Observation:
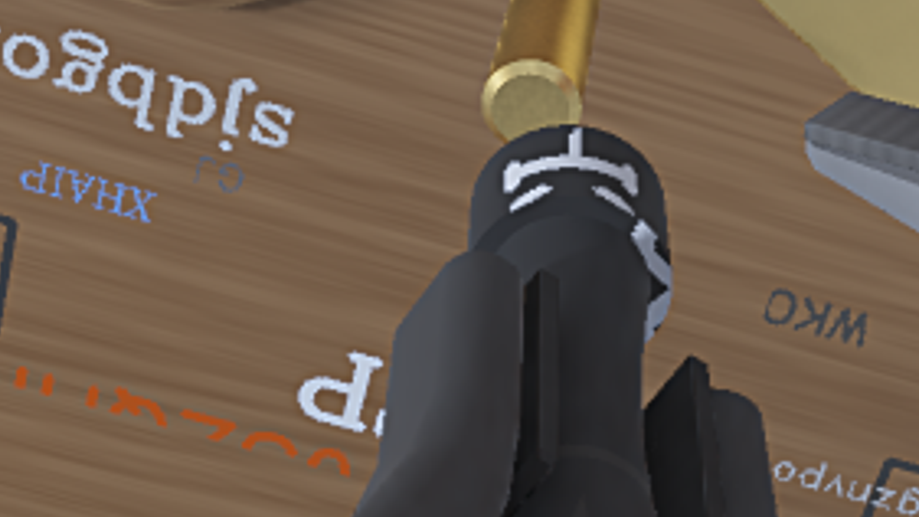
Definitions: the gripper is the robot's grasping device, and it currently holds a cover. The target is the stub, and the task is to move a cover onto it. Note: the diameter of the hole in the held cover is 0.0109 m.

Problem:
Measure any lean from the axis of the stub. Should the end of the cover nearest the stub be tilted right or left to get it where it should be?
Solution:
right
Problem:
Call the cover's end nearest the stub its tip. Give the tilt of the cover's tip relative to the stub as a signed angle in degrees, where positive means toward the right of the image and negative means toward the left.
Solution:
-5°
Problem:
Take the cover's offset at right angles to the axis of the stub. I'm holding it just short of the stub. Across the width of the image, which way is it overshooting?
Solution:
To the right.
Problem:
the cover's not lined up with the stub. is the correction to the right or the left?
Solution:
to the left
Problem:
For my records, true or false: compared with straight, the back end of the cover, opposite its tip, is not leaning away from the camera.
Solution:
False
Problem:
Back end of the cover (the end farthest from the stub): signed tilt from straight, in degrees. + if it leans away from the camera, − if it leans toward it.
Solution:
2°
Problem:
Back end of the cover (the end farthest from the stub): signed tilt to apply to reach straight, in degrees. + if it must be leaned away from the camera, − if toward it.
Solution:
-2°
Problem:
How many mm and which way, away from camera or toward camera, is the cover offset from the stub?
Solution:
2.3 mm toward the camera.
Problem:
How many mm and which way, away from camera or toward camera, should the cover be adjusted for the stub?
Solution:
2.3 mm away from the camera.
